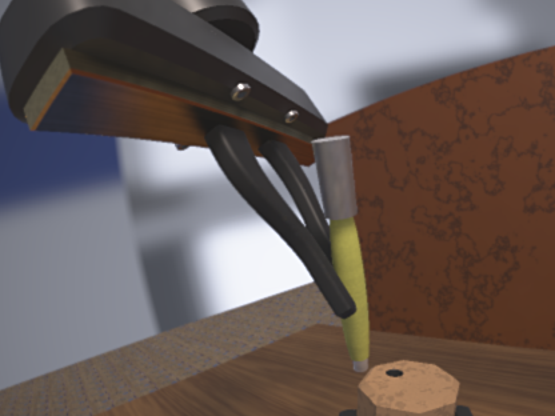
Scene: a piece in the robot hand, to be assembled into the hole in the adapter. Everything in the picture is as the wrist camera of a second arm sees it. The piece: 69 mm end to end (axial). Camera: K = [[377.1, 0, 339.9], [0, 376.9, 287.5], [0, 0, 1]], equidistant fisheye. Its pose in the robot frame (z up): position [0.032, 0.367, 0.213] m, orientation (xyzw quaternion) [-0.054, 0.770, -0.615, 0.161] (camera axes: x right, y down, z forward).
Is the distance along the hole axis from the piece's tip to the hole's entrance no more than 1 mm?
Yes
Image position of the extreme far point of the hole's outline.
(394, 369)
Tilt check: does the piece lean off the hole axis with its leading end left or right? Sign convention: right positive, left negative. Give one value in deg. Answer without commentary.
6
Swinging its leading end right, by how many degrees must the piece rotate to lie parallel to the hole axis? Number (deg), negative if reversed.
-6
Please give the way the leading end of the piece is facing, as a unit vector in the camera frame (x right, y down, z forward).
[0.13, 0.88, 0.46]
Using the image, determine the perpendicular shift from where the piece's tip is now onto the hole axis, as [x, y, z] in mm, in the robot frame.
[-10.5, -0.5, -2.0]
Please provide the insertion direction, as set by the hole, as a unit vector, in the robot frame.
[0.19, 0.00, -0.98]
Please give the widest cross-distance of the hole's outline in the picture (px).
17 px
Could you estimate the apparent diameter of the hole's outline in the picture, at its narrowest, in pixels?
7 px
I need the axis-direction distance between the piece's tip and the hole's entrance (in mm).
0.7 mm
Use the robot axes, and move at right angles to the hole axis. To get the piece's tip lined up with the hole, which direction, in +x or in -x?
-x
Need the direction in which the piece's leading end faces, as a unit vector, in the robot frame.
[0.13, -0.26, -0.96]
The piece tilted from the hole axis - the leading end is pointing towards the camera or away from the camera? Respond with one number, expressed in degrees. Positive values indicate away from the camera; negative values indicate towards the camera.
14
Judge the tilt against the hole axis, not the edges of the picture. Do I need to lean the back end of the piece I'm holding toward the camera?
No.
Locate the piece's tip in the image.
(361, 367)
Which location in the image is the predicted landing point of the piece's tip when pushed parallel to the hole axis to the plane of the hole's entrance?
(360, 369)
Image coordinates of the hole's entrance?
(394, 372)
